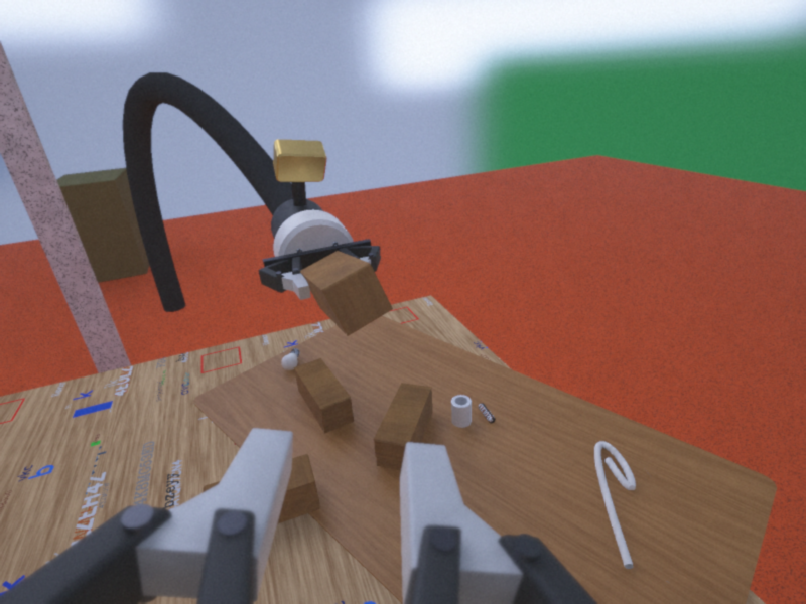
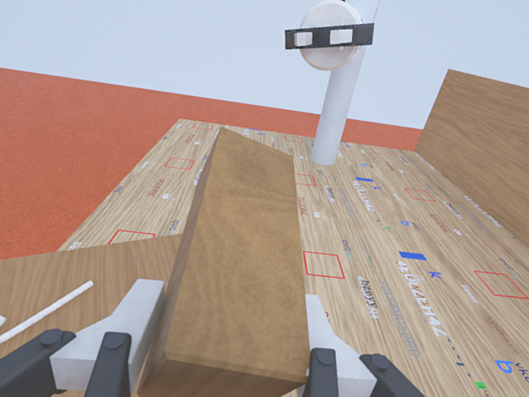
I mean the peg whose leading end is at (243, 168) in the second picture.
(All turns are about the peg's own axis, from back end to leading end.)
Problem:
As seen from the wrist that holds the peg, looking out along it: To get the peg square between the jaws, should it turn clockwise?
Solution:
no
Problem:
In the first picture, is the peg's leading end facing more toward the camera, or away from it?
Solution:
toward
